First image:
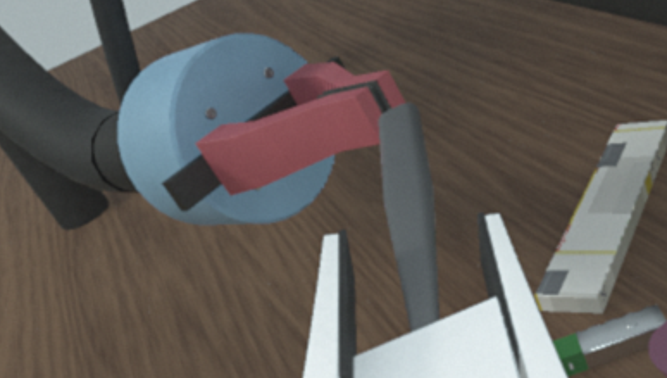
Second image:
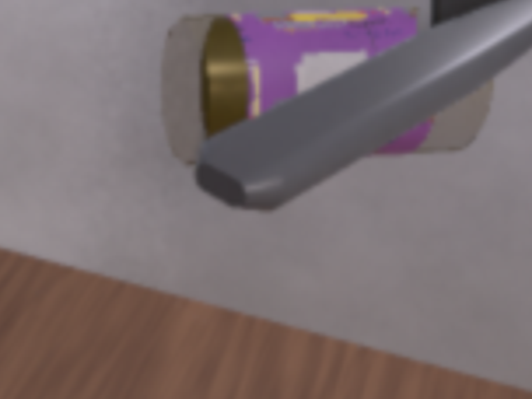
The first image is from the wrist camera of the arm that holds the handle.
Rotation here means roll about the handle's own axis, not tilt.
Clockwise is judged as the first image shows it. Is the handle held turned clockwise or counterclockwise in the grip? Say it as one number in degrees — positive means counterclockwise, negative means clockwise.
+19
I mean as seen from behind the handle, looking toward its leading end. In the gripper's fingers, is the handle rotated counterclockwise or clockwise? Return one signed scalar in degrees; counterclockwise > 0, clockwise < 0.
+19
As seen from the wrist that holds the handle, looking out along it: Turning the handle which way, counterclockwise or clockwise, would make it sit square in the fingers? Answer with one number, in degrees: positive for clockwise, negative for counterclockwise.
+19
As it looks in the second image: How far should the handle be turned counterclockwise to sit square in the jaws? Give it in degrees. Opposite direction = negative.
+19
